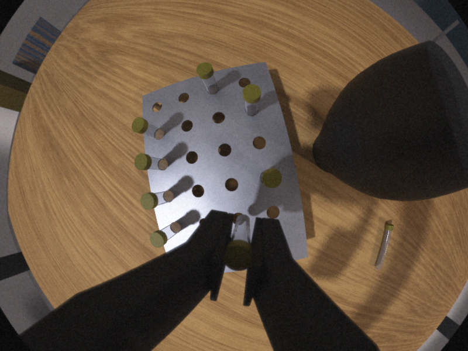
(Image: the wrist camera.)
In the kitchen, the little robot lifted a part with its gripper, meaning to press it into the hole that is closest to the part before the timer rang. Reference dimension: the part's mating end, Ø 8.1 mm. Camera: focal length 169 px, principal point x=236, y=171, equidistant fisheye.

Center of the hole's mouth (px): x=238, y=219
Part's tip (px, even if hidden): x=243, y=220
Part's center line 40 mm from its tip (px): x=239, y=248
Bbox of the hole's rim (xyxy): [231, 212, 245, 225]
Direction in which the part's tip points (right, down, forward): [0.07, 0.03, 1.00]
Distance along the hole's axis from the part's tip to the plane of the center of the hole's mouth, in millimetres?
Unclear from this far: about 4 to 17 mm. A closer look would settle it.
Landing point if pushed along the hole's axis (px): x=243, y=216
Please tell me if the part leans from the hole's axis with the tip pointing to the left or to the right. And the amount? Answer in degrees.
0°
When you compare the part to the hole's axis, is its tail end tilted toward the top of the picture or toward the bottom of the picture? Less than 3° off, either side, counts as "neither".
neither
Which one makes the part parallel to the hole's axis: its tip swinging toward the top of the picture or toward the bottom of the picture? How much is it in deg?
0°
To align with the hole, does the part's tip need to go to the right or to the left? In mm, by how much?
Left, 3.6 mm
